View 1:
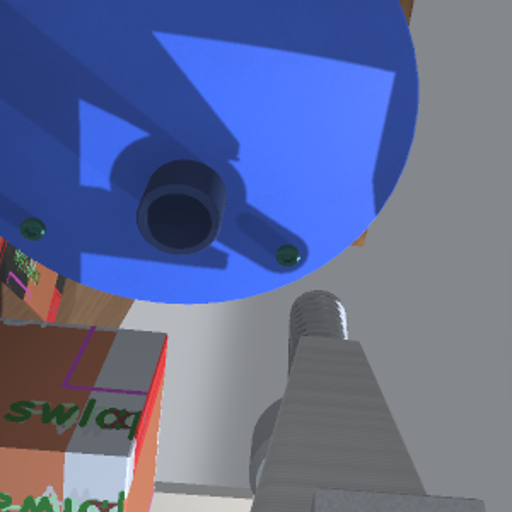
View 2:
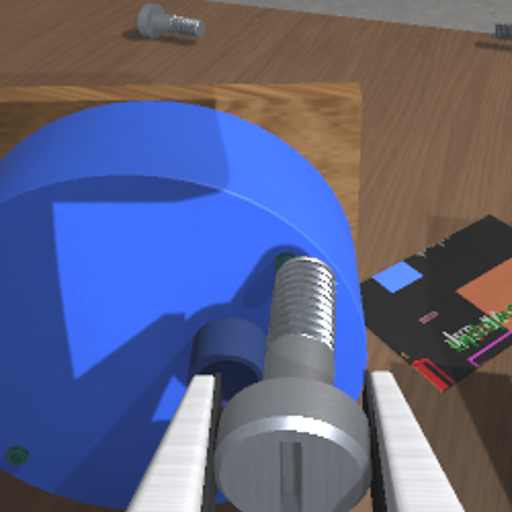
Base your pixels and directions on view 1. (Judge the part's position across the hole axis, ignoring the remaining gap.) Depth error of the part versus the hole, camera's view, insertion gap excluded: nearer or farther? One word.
farther
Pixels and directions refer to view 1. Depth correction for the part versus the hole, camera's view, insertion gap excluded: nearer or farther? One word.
nearer
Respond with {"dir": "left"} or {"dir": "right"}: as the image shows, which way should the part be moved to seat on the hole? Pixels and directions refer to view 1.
{"dir": "left"}
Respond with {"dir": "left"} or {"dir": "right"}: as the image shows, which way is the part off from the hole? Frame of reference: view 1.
{"dir": "right"}
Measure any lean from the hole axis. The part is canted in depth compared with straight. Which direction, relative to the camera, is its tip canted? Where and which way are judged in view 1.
Away from the camera
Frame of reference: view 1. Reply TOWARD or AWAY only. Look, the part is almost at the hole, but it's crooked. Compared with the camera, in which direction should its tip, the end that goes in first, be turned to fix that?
TOWARD
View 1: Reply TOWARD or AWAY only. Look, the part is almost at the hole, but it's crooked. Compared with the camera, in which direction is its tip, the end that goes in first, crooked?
AWAY
